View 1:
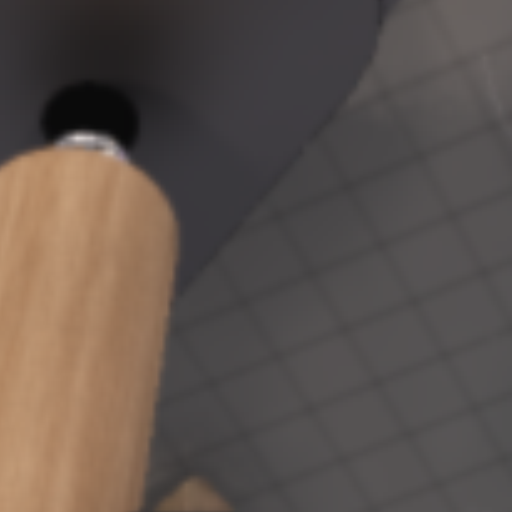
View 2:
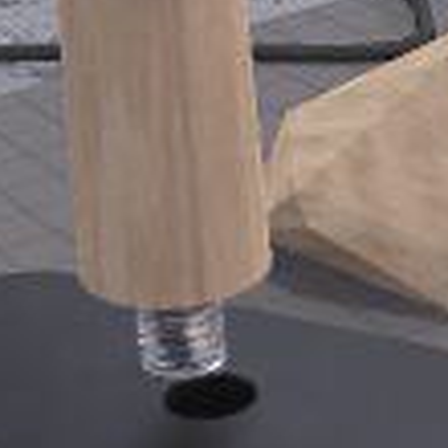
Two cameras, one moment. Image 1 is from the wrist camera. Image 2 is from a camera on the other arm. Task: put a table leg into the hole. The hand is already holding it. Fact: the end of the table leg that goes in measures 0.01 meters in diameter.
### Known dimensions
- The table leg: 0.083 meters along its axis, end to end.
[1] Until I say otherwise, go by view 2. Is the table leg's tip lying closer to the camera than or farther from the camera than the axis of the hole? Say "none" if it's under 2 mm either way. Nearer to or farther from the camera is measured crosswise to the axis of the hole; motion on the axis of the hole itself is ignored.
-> none
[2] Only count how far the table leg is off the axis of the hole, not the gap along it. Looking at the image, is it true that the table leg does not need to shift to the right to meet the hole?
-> No
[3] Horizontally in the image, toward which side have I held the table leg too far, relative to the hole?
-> The left.
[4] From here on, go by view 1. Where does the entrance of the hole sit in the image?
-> [90, 124]
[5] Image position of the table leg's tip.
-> [87, 170]
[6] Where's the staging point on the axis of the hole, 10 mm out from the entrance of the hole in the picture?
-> [80, 176]
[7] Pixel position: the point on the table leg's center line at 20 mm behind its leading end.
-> [61, 288]
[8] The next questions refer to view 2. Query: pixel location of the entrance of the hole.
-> [210, 396]
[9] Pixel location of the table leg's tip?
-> [183, 361]
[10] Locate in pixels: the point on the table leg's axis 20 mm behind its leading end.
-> [169, 202]
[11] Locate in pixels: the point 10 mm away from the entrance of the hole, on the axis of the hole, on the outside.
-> [203, 319]
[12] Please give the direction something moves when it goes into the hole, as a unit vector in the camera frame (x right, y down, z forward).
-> [0.09, 0.92, 0.39]
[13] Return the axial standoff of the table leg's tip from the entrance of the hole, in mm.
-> 4.9
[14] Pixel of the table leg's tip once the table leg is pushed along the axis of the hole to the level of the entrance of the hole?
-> [187, 398]
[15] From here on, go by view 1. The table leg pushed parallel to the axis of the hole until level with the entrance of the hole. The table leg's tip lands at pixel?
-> [92, 144]
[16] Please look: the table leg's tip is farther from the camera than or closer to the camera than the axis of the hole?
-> farther
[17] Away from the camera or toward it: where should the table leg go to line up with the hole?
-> Toward it
